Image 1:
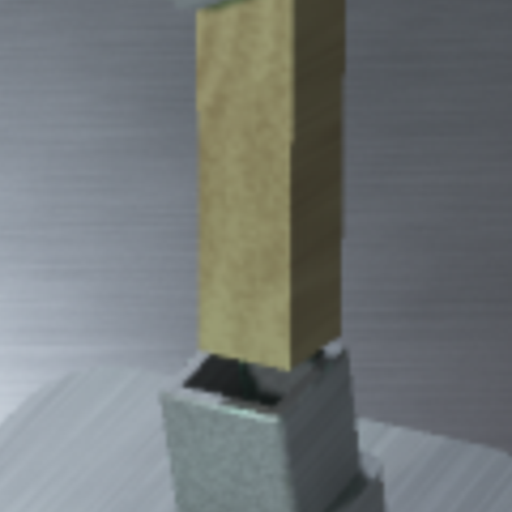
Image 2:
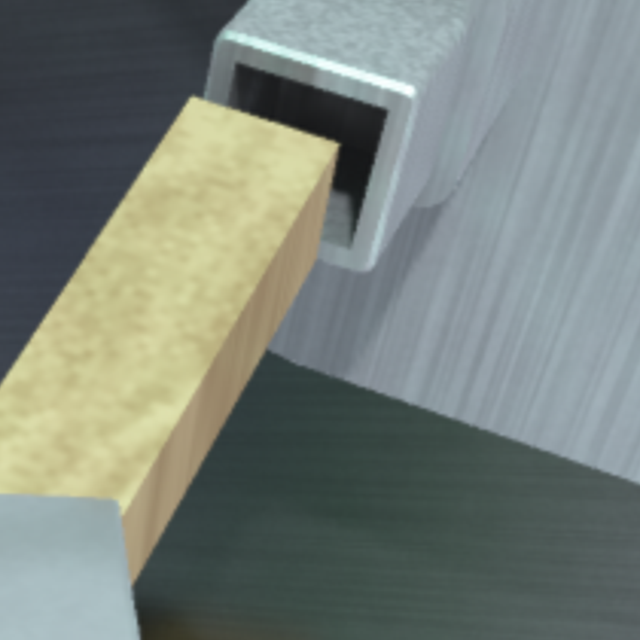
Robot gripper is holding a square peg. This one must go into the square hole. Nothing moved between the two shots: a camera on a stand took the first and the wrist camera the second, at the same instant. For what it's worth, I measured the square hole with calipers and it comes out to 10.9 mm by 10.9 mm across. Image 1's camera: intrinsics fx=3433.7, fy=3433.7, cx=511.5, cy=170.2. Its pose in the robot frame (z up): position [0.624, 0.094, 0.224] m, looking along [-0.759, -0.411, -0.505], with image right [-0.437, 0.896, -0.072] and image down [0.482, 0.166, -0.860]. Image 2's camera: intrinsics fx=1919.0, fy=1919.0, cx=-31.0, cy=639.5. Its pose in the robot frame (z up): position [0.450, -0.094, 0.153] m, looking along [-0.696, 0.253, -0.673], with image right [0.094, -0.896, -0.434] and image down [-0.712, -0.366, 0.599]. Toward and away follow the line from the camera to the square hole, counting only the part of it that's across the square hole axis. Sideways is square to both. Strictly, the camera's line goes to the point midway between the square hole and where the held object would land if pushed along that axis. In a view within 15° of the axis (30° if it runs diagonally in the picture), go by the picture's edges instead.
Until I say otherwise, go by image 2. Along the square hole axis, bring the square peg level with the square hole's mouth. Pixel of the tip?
(268, 162)
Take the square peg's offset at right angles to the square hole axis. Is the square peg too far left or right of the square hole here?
left
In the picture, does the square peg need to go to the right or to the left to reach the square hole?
It needs to go to the right.
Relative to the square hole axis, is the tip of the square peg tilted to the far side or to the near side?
Near side
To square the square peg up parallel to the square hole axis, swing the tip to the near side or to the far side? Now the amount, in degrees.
Far side, 11.7 degrees
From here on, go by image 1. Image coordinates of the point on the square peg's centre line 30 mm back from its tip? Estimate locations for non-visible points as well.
(271, 56)
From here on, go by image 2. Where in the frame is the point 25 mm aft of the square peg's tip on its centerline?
(103, 429)
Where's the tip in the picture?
(255, 180)
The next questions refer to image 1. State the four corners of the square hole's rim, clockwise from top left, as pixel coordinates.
(234, 330), (327, 349), (274, 407), (179, 386)
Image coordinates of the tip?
(269, 343)
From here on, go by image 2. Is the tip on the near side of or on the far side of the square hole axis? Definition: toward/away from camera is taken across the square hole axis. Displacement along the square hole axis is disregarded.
Far side
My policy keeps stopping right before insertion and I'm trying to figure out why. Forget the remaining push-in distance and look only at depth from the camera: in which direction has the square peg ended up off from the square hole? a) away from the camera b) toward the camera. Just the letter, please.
a
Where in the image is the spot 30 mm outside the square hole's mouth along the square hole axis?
(128, 379)
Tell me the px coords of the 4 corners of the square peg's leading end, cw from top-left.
(191, 96), (339, 143), (315, 260), (177, 213)
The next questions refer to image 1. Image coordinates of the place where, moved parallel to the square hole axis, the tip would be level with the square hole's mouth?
(272, 366)
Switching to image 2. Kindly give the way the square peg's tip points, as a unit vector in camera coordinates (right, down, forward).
[0.45, -0.74, 0.51]
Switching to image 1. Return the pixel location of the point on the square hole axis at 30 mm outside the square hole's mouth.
(219, 108)
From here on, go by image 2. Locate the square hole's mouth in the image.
(294, 157)
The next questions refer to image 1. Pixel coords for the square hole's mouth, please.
(253, 368)
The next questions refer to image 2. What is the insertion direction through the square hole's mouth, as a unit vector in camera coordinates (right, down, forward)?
[0.43, -0.60, 0.67]
